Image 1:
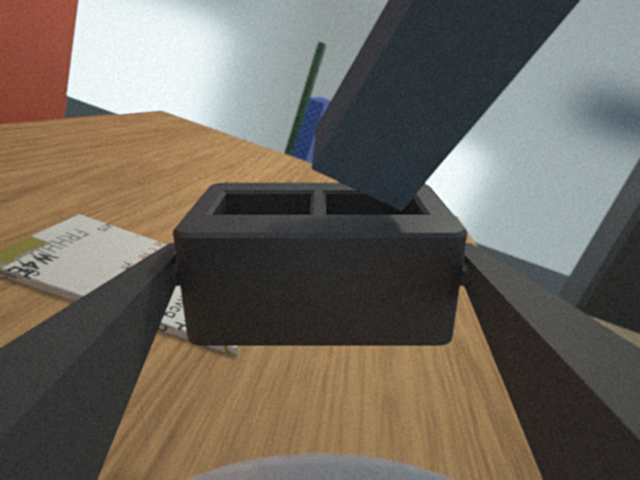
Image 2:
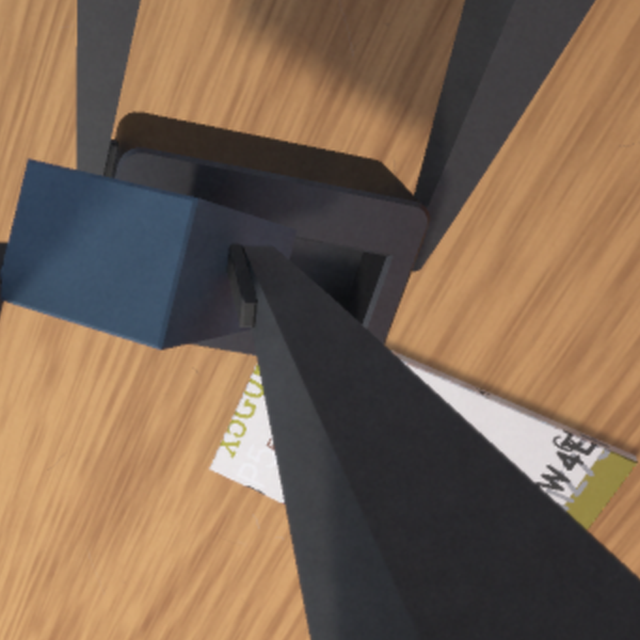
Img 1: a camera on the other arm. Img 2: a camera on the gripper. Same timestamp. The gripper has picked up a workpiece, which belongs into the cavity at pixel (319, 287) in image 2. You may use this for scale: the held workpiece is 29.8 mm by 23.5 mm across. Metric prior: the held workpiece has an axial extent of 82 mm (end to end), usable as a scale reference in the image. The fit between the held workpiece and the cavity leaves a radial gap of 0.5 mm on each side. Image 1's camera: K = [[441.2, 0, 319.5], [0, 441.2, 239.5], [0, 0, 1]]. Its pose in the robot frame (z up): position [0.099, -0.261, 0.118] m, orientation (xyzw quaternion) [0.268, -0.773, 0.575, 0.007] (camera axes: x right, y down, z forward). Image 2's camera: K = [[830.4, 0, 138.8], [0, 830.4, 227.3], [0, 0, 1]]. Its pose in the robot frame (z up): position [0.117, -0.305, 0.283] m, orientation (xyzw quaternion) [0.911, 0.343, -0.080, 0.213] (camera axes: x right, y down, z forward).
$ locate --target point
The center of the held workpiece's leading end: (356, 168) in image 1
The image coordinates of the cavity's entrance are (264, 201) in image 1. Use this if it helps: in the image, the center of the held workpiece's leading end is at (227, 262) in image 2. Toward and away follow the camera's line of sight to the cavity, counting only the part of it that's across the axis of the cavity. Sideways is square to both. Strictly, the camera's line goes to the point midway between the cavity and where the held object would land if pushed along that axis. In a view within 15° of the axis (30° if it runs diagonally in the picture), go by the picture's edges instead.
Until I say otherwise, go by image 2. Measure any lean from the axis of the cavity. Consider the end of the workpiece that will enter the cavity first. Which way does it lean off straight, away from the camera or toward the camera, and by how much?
Away from the camera, 33°
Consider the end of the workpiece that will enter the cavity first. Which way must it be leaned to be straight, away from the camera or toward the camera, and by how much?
Toward the camera, 33°
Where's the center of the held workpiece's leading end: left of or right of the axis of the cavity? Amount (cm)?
left, 1.94 cm
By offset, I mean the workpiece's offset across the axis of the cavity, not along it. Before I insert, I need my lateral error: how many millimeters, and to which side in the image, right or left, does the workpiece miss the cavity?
19.4 mm, left
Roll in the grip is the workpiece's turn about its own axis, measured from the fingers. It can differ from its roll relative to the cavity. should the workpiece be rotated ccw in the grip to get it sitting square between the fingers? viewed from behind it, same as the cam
yes
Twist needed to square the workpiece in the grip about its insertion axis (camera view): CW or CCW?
CCW
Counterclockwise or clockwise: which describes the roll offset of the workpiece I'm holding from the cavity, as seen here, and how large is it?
Counterclockwise, 2°.
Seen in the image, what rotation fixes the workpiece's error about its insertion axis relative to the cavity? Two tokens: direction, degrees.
clockwise 2
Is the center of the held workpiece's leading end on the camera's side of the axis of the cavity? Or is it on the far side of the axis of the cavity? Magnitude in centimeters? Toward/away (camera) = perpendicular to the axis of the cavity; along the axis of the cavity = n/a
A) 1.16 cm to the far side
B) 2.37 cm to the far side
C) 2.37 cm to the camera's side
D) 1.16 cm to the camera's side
C
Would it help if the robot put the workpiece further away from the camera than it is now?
Yes
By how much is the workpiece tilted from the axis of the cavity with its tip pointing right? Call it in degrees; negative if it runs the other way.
11
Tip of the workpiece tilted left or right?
Right
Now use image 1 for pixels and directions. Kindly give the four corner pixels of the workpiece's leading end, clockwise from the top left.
(316, 129), (393, 167), (399, 209), (312, 169)
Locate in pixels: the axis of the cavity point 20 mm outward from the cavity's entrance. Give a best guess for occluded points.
(261, 140)
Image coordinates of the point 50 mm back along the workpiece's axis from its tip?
(466, 10)
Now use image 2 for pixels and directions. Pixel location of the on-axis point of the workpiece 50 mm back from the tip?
(160, 256)
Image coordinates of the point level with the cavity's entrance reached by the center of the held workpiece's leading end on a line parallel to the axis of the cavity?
(221, 241)
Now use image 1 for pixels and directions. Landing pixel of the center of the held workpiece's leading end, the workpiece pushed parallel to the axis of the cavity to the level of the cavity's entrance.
(355, 209)
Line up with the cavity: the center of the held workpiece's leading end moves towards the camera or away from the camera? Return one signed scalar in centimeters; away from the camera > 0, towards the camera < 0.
0.88
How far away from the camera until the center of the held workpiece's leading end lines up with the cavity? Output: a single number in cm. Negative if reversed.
0.88
